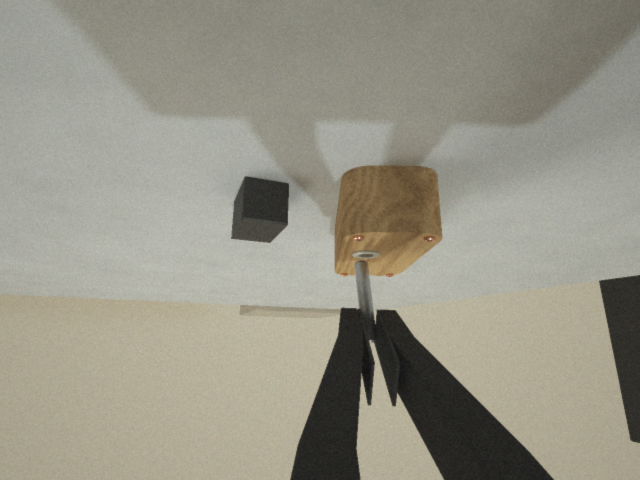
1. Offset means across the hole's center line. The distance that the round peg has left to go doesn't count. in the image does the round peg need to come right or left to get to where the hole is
right

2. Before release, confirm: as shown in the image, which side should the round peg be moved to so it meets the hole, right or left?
Right

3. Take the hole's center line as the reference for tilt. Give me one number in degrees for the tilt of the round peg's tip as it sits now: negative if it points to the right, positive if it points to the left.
+5°

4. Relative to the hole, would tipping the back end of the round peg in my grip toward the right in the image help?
No
